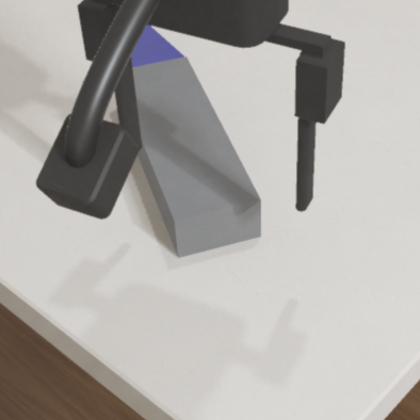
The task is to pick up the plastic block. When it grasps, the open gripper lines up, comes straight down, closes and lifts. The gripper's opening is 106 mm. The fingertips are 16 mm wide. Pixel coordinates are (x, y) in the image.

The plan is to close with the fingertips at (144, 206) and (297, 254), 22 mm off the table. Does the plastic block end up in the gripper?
No
